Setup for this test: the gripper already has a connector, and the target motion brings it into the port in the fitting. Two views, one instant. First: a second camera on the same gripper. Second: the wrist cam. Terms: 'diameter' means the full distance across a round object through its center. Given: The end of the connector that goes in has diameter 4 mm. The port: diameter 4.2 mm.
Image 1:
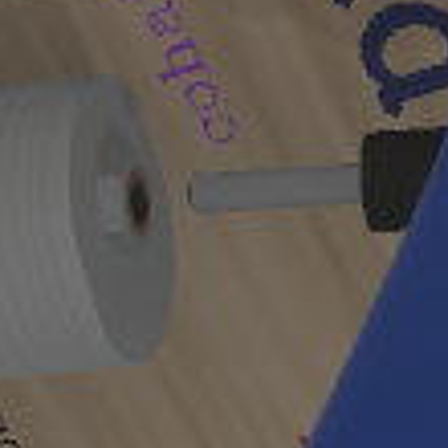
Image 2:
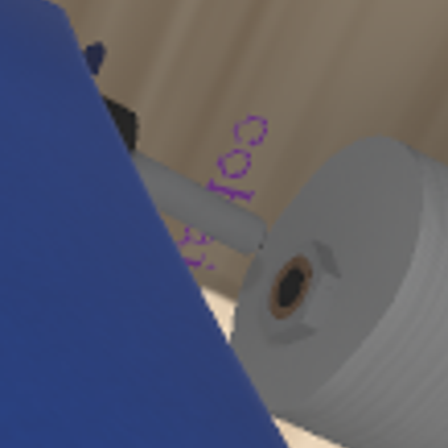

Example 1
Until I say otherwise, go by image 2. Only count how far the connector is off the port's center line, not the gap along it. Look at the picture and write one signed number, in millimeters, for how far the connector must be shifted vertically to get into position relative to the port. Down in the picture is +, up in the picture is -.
+2.8 mm
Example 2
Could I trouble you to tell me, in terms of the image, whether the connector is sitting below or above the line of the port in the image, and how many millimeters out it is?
Above, 2.8 mm
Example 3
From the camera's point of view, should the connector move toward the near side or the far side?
Toward the near side.
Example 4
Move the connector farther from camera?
No
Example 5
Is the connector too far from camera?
Yes
